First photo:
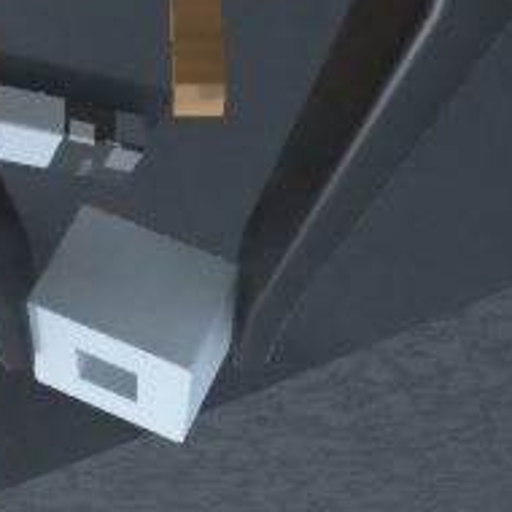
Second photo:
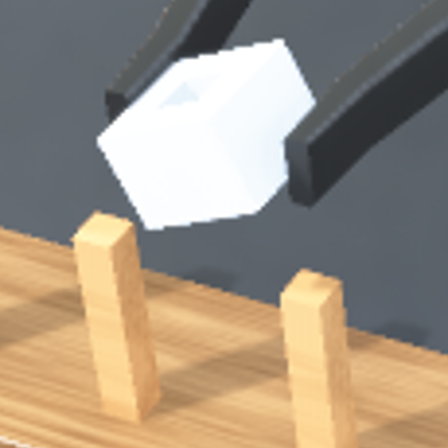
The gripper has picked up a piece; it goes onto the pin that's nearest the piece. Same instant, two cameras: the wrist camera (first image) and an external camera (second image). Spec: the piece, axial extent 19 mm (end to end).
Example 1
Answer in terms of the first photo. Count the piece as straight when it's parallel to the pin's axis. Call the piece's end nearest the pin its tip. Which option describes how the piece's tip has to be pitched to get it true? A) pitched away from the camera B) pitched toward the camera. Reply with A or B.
B
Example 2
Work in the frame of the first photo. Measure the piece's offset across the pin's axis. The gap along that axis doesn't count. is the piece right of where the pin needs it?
no
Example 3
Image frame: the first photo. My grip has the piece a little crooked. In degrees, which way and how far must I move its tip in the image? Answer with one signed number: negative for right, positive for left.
25°
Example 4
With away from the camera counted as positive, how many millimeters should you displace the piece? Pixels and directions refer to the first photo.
-8 mm
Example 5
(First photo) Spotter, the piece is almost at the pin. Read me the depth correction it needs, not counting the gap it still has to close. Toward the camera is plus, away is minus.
+8 mm
